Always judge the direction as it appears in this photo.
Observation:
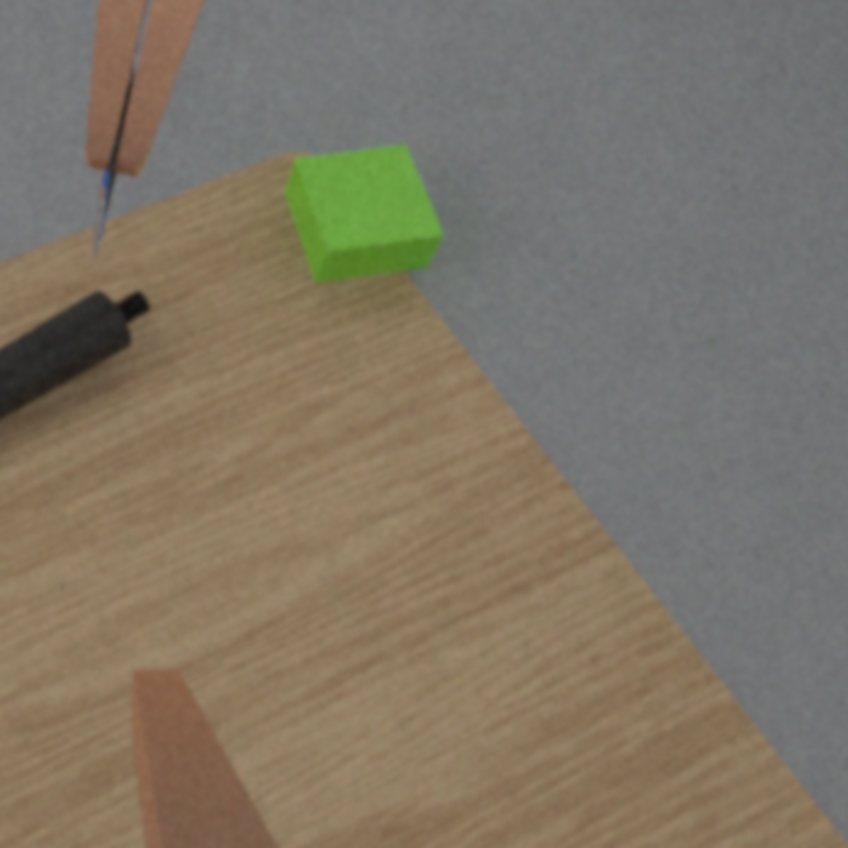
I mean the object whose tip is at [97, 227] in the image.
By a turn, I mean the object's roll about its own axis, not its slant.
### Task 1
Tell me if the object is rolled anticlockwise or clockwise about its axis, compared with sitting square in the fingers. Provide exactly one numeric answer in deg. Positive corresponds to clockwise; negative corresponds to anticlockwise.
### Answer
-5
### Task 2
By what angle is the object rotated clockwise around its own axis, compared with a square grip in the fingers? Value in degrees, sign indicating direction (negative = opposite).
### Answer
-5
